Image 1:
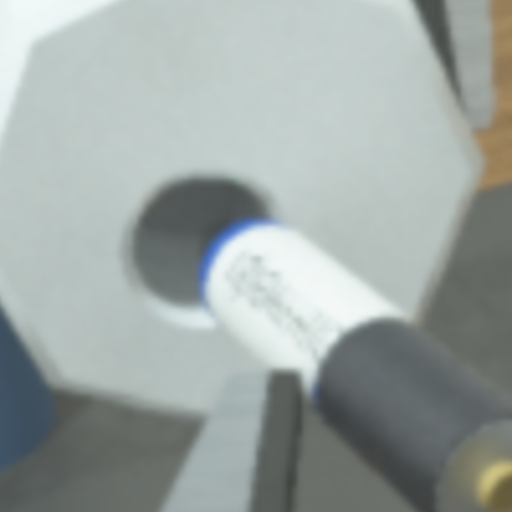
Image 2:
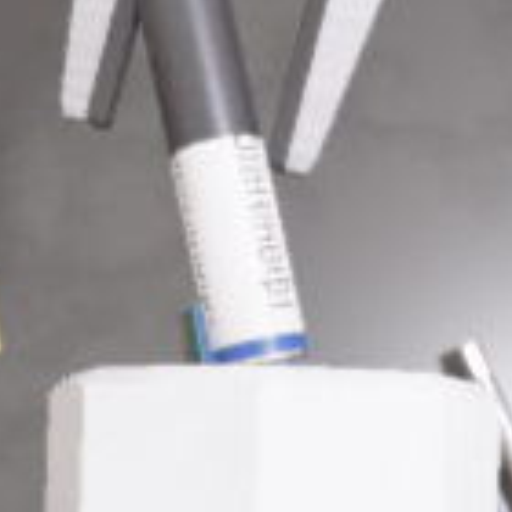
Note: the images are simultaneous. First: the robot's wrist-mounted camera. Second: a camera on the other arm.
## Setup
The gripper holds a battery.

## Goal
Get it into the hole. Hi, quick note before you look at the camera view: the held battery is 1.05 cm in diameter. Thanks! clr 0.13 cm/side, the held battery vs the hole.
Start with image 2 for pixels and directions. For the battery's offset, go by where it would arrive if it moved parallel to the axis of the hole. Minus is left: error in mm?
-4 mm
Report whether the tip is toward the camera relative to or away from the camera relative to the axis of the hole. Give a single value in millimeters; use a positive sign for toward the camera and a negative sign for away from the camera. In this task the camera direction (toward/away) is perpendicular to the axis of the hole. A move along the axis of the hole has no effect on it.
-2
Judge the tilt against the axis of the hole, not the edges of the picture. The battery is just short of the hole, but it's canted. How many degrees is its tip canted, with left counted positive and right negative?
-14°
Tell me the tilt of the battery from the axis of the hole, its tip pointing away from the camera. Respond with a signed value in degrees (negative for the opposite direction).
0
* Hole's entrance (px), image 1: [206, 248]
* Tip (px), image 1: [252, 274]
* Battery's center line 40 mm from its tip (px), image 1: [471, 460]
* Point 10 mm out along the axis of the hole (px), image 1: [222, 292]
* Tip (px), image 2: [262, 364]
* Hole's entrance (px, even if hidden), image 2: [294, 384]
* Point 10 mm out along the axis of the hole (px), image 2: [296, 293]
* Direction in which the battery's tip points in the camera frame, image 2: [0.21, 0.98, -0.05]
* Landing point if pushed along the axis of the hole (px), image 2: [262, 384]
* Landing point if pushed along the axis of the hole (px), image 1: [248, 264]
